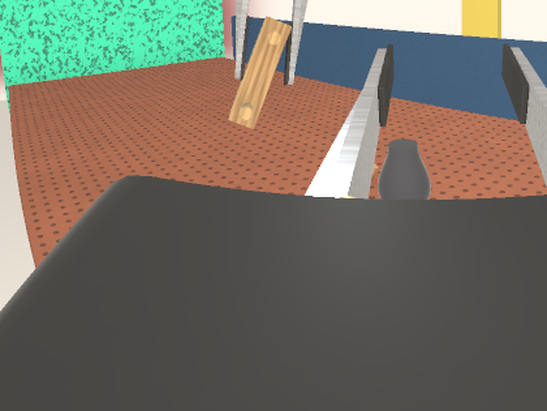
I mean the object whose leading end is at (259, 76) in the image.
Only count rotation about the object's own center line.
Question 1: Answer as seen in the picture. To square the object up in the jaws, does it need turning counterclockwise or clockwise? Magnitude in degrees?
Counterclockwise, 15 degrees
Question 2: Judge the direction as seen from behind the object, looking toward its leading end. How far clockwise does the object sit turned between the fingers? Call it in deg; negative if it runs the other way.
-15
